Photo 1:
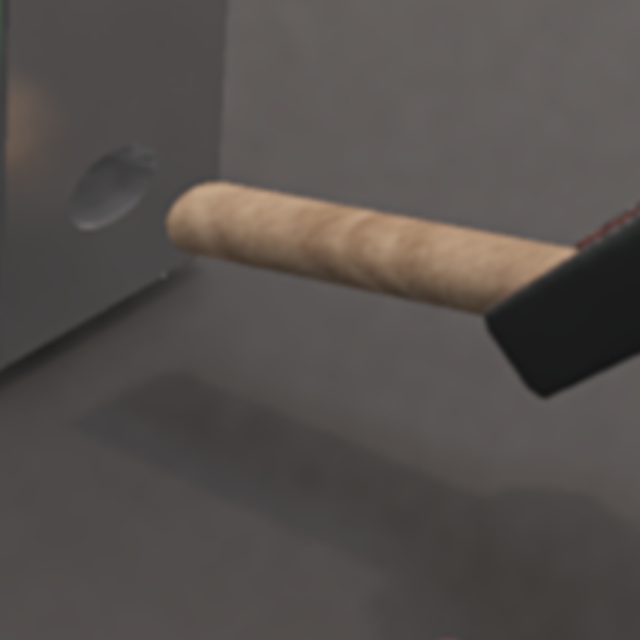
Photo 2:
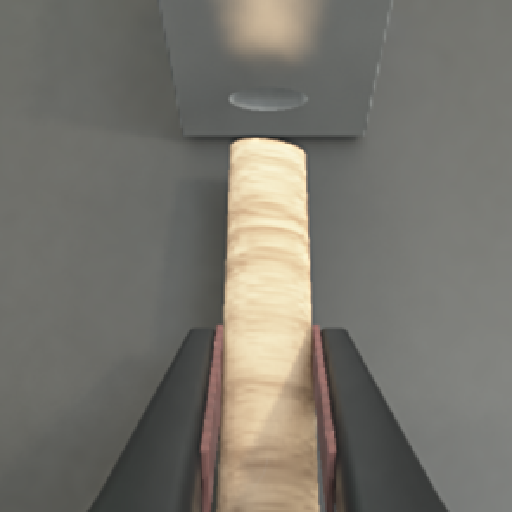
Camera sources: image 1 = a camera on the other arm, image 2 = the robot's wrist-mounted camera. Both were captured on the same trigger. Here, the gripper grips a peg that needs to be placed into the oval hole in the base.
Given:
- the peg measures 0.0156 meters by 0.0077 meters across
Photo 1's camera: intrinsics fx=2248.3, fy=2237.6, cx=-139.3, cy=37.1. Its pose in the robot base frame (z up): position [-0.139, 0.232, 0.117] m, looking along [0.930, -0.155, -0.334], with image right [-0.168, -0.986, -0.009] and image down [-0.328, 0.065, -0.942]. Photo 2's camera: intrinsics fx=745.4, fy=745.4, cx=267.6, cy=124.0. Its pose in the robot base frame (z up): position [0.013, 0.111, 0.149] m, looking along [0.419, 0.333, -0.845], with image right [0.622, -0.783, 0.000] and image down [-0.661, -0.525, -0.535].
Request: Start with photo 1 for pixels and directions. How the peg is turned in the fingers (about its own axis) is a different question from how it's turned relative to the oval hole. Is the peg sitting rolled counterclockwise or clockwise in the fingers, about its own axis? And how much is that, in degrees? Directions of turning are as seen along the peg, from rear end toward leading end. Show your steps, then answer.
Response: Across its leading end, its midline runs from (202, 252) to (208, 183)
Square in the fingers, that would run from (207, 251) to (203, 185)
So it's rolled about 14° clockwise
Answer: 14° clockwise
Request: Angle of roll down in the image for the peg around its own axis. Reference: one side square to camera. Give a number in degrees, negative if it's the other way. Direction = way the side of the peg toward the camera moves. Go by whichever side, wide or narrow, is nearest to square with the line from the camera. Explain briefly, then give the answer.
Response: Across its leading end, its midline runs from (202, 252) to (208, 183)
Square to the camera, that would run from (198, 252) to (212, 183)
So it's rolled about 11° down in the image
Answer: +11
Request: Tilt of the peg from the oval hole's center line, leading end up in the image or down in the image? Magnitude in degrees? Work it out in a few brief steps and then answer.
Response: Leading end at (205, 218)
30 mm back along its center line: (461, 269)
If it were straight, that would be at (459, 298)
The difference has a component of 28.1 px up in the image
At about 10.06 px/mm, that's 28.1 / 10.06 = 2.8 mm
Its rear end leans asin(2.8 / 30) = 5° that way, so its leading end points down in the image
Answer: 5° down
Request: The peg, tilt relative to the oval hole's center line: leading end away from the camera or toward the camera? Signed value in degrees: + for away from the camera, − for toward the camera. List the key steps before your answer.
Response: If it were straight, the peg would be seen about 61° from end-on
It's seen about 58° from end-on
Its rear end leans 61 - 58 = 3° toward the camera, so its leading end points away from the camera
Answer: +3
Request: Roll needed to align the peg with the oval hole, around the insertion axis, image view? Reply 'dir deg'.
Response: ccw 14
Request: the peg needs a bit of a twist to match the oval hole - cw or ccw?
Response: ccw
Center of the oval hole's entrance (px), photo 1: (113, 185)
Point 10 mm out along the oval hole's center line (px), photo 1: (188, 209)
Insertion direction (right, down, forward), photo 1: [-0.74, -0.22, 0.63]
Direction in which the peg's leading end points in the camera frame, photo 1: [-0.74, -0.12, 0.66]
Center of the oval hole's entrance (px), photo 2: (268, 99)
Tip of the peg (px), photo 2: (268, 149)
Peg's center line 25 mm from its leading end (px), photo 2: (268, 259)
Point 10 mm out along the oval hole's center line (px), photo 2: (268, 139)
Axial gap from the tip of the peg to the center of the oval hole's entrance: 12.3 mm
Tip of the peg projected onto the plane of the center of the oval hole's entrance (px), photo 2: (268, 100)
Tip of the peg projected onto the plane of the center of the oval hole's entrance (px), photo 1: (112, 188)
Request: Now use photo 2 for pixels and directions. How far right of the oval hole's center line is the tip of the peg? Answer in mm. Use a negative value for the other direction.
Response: -0.1
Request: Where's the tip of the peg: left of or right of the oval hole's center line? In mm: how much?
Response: 0.1 mm left
